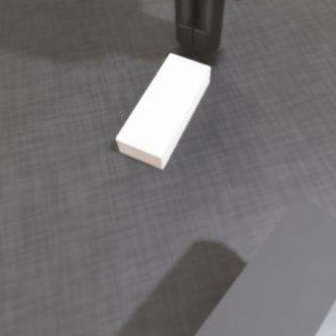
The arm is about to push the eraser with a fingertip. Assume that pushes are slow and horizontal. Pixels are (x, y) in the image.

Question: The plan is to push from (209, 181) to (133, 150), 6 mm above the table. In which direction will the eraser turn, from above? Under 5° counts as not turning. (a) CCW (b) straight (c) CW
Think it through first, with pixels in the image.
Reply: In the image, it goes mostly left.
The center of mass is at (166, 108).
The push's line passes below the center of mass.
Pushing left, below the center of mass, turns it clockwise.
Answer: c
